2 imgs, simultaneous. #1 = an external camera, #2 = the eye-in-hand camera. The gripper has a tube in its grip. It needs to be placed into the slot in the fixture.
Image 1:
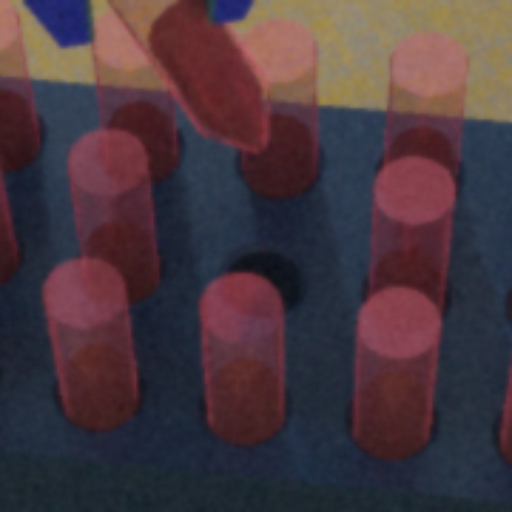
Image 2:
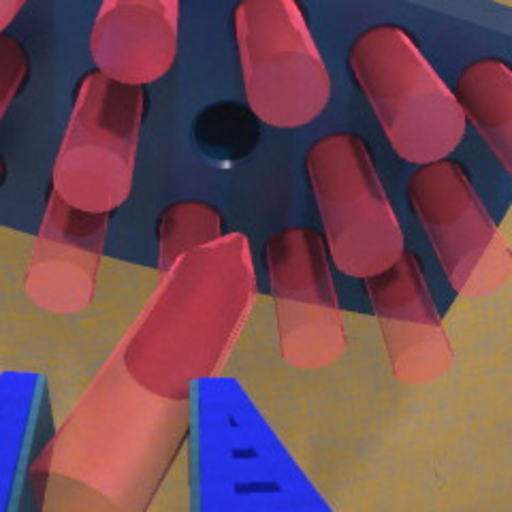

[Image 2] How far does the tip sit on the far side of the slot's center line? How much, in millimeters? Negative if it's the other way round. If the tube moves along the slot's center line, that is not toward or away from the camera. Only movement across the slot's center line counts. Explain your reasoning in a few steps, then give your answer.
Image 2: tip at [237, 240], slot at [227, 135]
Image 1: tip at [258, 144], slot at [263, 281]
Let g be the gap along the axis, d the offset away from image 2's camera, and s the offset to the right in image 2
s ≈ 0.0 mm
In image 2 it looks 18.5 mm out along the axis: 0.47 g + 0.88 d = 18.5
In image 1 it looks 23.1 mm out along the axis: 0.55 g - 0.8 d + 0.22 s = 23.1
Solving: g = 40.8 mm, d = -0.8 mm
Answer: -0.8
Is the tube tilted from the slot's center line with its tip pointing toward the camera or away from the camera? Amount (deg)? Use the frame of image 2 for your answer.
Away, 3 degrees
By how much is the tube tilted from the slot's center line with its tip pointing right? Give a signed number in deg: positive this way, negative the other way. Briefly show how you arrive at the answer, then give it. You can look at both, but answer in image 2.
Tip at [237, 240]
50 mm back along its center line: [111, 455]
If it were straight, that would be at [258, 479]
The difference has a component of 145.2 px left
At about 8.43 px/mm, that's 145.2 / 8.43 = 17.2 mm
Its tail end leans asin(17.2 / 50) = 20° that way, so its tip points right
Answer: 20
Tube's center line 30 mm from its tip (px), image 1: [191, 43]
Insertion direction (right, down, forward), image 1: [0.02, 0.37, 0.93]
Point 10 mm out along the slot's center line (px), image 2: [229, 157]
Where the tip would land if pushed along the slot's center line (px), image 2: [227, 132]
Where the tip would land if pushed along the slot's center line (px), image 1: [262, 277]
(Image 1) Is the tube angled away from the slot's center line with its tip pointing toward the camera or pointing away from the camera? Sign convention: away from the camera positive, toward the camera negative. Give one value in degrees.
3
